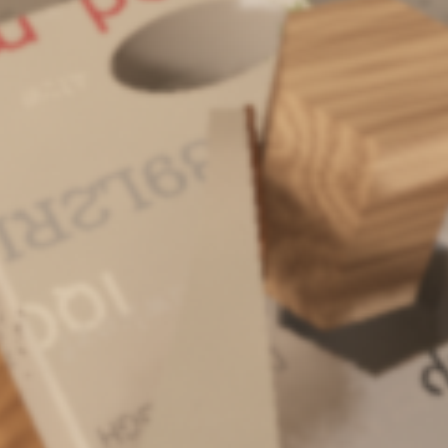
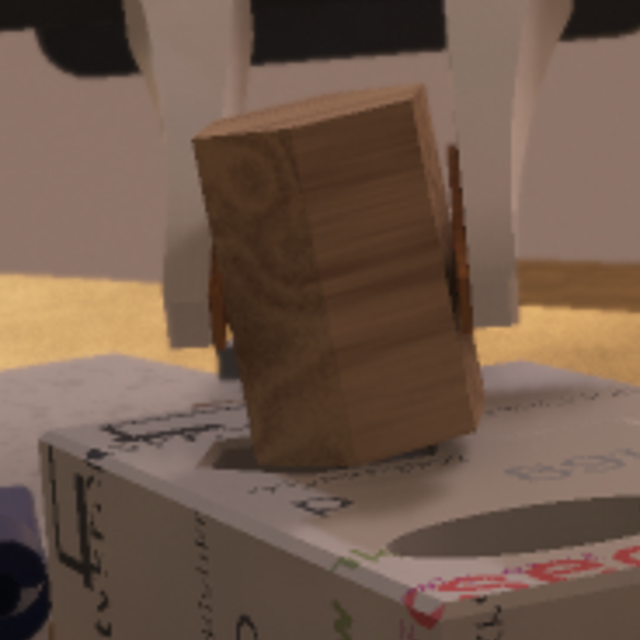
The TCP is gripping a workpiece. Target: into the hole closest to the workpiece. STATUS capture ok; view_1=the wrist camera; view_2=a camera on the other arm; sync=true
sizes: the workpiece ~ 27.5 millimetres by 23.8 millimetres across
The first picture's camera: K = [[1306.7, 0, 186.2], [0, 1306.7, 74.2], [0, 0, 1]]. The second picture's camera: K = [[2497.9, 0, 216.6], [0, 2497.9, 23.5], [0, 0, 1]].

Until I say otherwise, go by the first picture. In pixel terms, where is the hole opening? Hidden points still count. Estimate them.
(370, 281)
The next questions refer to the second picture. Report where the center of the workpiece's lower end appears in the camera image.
(373, 431)
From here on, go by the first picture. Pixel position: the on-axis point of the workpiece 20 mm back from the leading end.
(355, 153)
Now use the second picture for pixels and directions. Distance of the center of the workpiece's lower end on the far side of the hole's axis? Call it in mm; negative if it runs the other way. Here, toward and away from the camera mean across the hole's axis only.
-4.1
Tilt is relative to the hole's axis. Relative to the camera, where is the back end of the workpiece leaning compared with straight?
Toward the camera
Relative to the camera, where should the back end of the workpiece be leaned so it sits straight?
Away from the camera
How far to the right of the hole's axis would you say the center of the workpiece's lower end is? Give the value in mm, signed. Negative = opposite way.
5.8
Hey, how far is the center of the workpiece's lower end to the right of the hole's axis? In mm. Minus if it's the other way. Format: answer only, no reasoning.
5.8
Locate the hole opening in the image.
(321, 447)
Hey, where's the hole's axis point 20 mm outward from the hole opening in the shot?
(307, 267)
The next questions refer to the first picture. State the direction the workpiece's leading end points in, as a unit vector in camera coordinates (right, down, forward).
[-0.11, 0.72, 0.69]
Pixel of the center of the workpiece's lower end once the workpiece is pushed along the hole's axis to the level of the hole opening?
(325, 258)
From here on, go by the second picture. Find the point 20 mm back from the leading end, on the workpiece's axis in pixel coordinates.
(338, 253)
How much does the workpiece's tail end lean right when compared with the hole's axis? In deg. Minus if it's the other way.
-7
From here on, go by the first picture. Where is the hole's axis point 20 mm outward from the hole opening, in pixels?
(387, 193)
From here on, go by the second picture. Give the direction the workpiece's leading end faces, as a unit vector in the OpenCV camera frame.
[0.20, 0.98, 0.07]
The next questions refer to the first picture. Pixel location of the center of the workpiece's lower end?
(326, 250)
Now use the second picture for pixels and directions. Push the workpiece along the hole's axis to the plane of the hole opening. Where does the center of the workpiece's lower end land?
(375, 450)
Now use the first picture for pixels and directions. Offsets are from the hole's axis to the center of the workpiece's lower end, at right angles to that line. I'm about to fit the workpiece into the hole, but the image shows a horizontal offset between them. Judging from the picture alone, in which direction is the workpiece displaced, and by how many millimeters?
Left, 6.7 mm.
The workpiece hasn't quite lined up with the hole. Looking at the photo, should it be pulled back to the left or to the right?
It should be pulled back to the right.
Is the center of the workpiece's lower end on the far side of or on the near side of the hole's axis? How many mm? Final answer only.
2.4 mm to the far side
